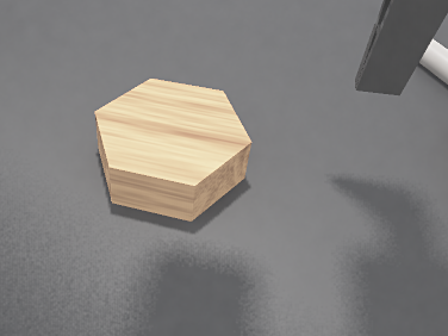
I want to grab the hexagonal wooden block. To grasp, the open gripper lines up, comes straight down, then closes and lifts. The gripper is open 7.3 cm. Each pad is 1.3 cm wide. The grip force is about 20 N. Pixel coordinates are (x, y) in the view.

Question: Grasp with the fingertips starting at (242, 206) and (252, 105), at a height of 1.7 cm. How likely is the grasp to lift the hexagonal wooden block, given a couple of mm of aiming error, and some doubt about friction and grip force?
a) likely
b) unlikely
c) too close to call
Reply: b
